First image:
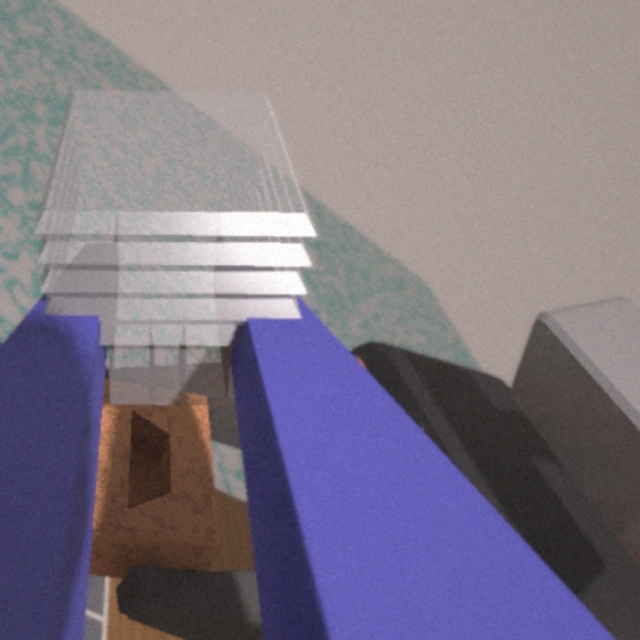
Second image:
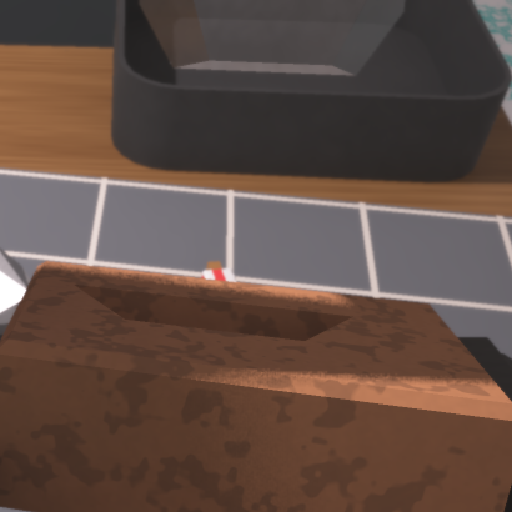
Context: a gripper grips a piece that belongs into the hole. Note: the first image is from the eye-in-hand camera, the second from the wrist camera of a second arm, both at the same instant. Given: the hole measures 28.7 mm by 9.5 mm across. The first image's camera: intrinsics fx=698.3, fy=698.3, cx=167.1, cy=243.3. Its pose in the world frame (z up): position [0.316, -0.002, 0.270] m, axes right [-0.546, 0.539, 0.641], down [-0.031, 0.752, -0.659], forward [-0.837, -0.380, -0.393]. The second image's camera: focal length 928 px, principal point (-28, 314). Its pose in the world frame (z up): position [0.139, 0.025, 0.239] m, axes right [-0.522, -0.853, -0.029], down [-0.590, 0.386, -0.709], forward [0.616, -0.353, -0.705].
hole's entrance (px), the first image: (150, 459)
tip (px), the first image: (166, 375)
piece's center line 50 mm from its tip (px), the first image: (171, 164)
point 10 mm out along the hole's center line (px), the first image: (160, 428)
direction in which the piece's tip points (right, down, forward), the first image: [-0.02, 0.83, 0.56]
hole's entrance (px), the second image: (211, 314)
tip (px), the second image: (266, 67)
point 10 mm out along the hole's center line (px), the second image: (226, 216)
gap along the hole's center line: 23.9 mm
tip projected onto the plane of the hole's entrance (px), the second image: (228, 309)
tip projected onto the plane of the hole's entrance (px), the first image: (141, 451)

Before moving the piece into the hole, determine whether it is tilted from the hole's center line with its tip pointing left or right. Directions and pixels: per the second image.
right

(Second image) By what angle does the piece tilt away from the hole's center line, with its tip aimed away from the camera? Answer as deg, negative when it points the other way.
-13

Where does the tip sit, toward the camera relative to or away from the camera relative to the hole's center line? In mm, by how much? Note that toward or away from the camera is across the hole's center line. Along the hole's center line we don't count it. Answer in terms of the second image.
away, 2.4 mm

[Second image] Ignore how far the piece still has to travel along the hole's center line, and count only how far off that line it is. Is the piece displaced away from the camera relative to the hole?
Yes

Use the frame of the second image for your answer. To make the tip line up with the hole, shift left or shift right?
left

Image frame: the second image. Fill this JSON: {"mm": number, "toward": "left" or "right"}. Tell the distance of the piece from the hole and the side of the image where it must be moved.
{"mm": 1.5, "toward": "left"}

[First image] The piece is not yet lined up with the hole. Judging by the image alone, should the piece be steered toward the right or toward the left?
Toward the right
